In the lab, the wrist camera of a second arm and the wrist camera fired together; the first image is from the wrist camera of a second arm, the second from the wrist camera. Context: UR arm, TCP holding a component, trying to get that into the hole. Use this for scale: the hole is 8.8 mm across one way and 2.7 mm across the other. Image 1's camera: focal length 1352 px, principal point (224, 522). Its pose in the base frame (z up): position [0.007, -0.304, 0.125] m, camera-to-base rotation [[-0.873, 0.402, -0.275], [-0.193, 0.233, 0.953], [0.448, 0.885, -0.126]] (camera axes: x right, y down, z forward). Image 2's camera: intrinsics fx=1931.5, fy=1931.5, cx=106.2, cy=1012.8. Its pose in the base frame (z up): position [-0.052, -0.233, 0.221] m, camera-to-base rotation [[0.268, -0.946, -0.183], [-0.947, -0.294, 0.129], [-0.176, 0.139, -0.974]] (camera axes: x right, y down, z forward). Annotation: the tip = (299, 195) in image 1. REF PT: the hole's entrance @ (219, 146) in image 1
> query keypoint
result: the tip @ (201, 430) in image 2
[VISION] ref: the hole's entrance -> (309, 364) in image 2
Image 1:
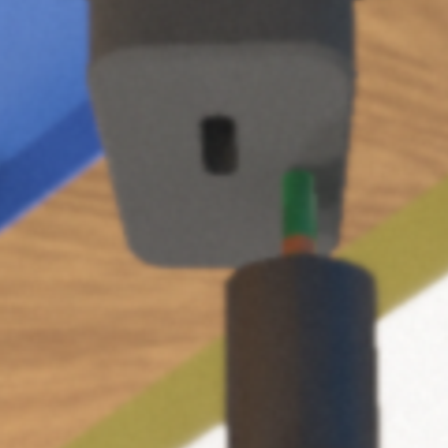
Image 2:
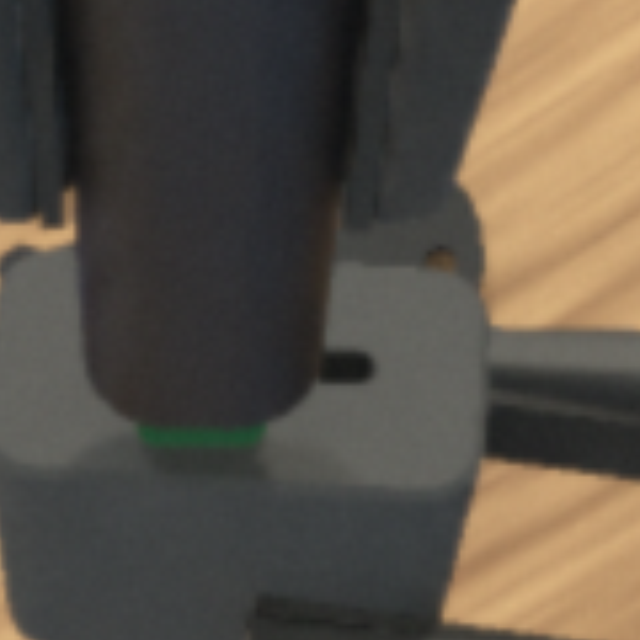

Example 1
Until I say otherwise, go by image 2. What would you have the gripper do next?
Twist the component 4° clockwise, as seen from its tail end. Move the component 0.0068 m right and 0.0057 m to the far side. Then slide it straight in.
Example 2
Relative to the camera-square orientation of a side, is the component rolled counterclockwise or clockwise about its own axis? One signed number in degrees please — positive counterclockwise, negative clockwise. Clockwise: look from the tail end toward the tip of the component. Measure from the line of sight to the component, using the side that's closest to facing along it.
0
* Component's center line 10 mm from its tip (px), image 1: (301, 317)
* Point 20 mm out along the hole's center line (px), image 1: (220, 410)
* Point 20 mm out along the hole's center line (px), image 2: (332, 143)
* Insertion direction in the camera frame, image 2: [0.04, 0.30, 0.95]
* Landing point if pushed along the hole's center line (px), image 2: (201, 434)
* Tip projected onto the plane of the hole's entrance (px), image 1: (299, 189)
